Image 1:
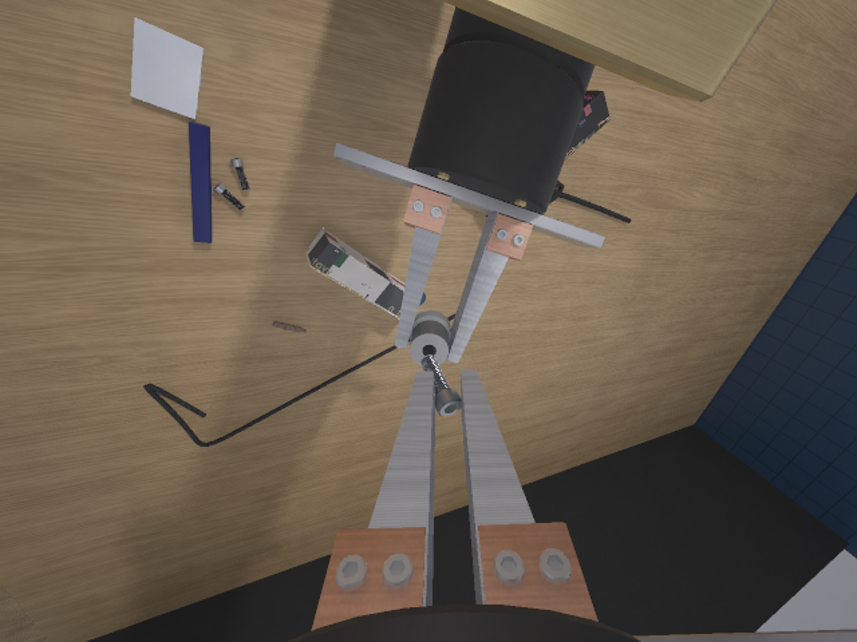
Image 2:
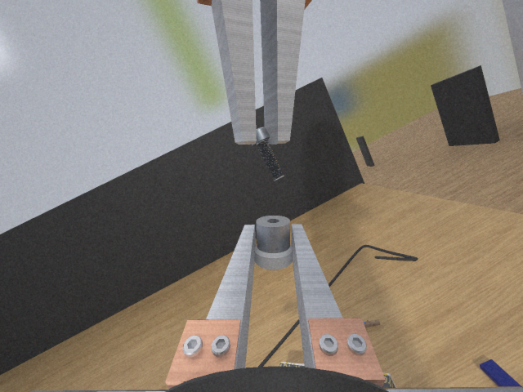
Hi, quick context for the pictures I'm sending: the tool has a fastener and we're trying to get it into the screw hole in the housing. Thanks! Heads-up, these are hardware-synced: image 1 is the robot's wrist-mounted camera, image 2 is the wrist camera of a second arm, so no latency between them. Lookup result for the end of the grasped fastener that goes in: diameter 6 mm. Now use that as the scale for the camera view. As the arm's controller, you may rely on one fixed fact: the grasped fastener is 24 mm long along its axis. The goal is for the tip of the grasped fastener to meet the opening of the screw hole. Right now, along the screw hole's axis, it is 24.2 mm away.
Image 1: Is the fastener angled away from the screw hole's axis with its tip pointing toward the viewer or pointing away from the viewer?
Toward
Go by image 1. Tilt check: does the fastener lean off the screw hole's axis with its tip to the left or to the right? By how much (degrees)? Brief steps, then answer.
Tip at (427, 359)
20 mm back along its center line: (446, 400)
If it were straight, that would be at (425, 391)
The difference has a component of 22.3 px to the right
At about 2.91 px/mm, that's 22.3 / 2.91 = 7.7 mm
Its tail end leans asin(7.7 / 20) = 23° that way, so its tip points to the left
Final answer: Left, 23°
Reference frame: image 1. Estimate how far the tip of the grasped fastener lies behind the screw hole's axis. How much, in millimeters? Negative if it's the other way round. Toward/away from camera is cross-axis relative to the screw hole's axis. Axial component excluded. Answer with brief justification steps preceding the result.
Image 1: tip at (427, 359), screw hole at (429, 350)
Image 2: tip at (279, 178), screw hole at (273, 220)
Let g be the gap along the axis, d the offset away from image 1's camera, and s the offset to the right in image 1
s ≈ -0.5 mm
In image 1 it looks 3.5 mm out along the axis: 0.52 g + 0.86 d = 3.5
In image 2 it looks 19.3 mm out along the axis: 0.94 g + 0.33 d - 0.08 s = 19.3
Solving: g = 24.2 mm, d = -10.6 mm
Final answer: -10.6
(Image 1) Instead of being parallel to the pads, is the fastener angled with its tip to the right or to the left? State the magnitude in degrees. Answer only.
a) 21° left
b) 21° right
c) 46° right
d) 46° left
a
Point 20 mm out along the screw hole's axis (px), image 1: (427, 375)
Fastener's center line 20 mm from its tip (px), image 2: (259, 139)
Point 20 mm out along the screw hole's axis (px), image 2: (272, 183)
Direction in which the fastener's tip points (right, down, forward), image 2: [0.44, 0.90, 0.05]
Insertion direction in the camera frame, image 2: [0.01, 0.98, 0.21]
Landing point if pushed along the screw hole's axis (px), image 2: (279, 227)
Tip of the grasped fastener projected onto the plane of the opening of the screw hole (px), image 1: (429, 330)
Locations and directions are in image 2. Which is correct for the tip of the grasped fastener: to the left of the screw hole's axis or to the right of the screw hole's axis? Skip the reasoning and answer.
Right
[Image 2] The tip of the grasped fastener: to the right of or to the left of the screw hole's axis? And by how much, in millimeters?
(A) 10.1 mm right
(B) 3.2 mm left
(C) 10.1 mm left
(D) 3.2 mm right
D
